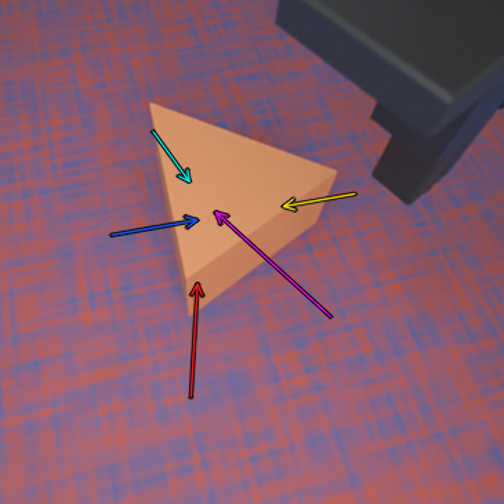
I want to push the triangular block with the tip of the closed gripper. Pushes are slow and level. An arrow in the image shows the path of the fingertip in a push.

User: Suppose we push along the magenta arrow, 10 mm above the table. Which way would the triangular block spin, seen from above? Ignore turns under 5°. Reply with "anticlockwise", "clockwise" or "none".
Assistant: none
